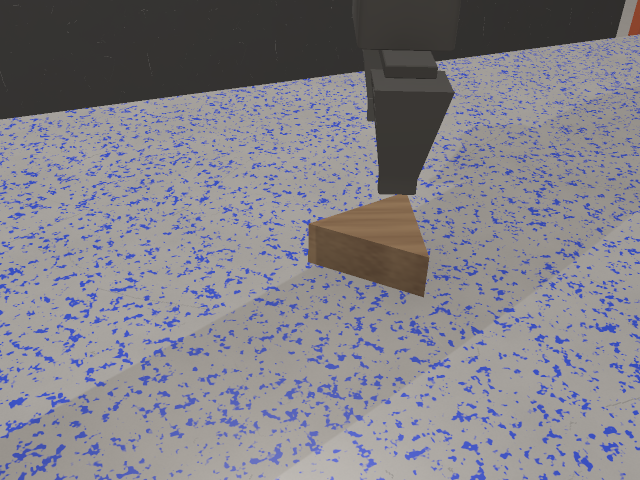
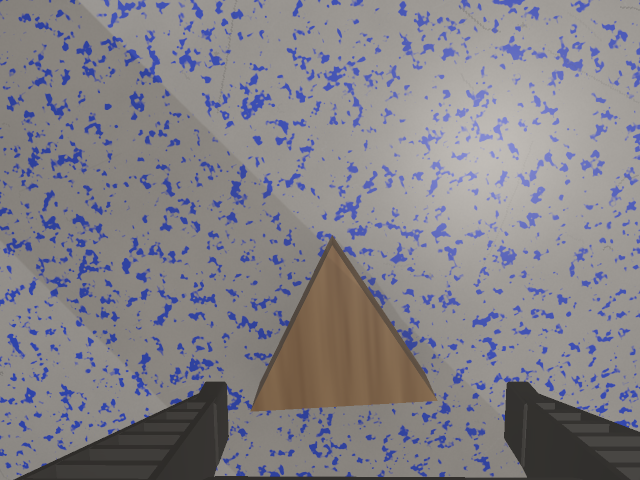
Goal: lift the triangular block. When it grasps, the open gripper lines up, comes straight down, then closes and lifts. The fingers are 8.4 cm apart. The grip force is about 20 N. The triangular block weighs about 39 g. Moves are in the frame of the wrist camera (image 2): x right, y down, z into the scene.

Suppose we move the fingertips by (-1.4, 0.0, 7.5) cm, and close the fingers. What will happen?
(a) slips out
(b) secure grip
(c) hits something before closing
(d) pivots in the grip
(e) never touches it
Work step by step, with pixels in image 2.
Open fingertips: (226, 356) and (413, 355)
Their height above the table: -0.4 cm
Way in: a finger hits the triangular block at (427, 385).
Answer: c

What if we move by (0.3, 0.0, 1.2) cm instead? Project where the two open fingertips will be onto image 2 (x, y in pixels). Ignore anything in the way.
(244, 397) and (500, 398)

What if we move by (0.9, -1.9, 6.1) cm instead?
(273, 318) and (473, 318)

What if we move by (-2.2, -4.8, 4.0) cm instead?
(189, 250) and (409, 249)

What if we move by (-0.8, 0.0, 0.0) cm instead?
(202, 410) and (478, 410)
